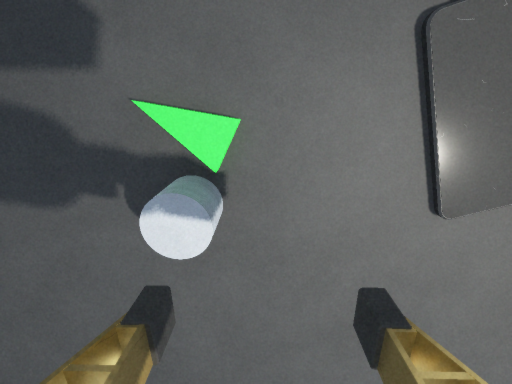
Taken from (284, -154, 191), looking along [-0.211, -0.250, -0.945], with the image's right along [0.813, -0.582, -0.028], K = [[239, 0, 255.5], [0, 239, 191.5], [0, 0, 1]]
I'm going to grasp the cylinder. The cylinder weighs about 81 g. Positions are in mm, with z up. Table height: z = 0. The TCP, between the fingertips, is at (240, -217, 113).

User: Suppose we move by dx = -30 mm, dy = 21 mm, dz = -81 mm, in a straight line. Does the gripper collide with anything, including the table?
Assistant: Yes.

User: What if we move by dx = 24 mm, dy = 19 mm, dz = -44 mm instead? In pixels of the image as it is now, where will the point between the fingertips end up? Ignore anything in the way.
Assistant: (280, 200)

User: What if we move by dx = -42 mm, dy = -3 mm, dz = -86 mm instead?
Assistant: (222, 247)
